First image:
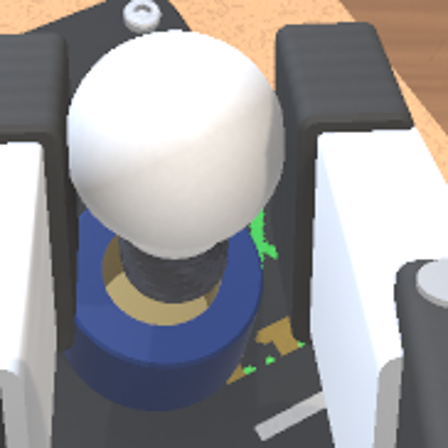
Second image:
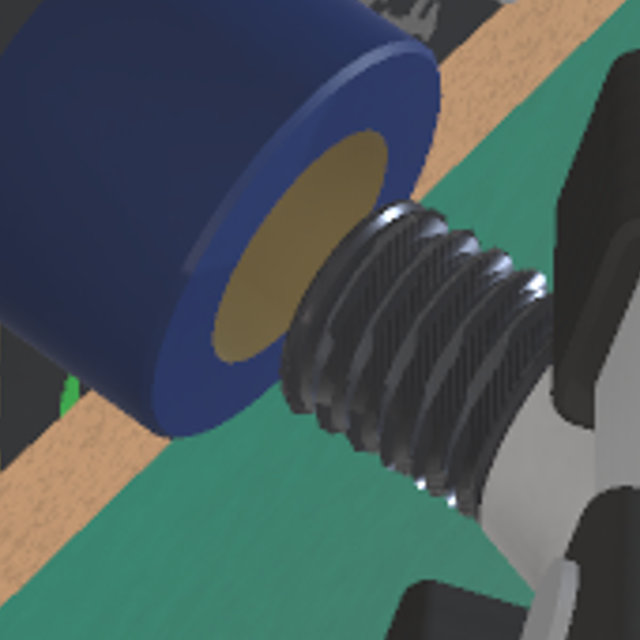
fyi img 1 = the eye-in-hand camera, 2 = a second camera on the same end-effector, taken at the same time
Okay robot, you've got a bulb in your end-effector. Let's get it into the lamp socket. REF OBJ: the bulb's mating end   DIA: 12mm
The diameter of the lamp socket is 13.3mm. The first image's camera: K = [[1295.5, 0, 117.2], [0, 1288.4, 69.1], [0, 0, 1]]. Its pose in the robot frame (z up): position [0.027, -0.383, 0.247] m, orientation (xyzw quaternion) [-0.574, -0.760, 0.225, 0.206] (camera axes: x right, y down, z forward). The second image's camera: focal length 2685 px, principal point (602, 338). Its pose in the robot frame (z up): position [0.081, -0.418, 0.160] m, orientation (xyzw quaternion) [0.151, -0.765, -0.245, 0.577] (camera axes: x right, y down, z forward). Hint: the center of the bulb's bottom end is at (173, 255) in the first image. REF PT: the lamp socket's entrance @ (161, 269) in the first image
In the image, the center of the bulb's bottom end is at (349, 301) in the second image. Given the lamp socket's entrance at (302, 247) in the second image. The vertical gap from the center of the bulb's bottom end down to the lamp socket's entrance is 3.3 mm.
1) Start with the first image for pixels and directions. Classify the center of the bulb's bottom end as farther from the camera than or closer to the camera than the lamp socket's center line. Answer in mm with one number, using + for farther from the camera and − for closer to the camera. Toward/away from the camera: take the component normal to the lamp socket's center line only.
0.3
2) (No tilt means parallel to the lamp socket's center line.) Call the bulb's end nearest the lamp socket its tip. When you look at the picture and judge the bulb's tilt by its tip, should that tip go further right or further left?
The tip should go further left.
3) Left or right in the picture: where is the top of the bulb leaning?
Left
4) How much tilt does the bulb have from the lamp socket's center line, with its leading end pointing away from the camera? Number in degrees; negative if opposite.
3
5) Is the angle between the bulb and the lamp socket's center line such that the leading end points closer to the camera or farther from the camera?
Farther
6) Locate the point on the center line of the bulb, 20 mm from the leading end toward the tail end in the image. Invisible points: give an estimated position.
(174, 166)
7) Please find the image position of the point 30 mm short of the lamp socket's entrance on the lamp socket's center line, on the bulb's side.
(188, 123)
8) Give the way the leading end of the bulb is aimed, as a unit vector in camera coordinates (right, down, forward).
[0.03, 0.55, 0.84]
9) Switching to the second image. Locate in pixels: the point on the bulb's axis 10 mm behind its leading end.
(519, 404)
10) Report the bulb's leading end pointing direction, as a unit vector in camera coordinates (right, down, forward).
[-0.82, -0.49, 0.28]
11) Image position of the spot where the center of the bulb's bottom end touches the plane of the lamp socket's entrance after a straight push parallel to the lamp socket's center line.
(295, 263)
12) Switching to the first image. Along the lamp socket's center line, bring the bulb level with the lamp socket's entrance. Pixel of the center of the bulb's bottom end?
(170, 269)
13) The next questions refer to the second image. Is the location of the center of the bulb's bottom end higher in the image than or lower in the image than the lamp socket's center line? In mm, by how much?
0.8 mm lower
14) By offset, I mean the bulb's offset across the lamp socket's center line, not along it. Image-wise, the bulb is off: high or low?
Low
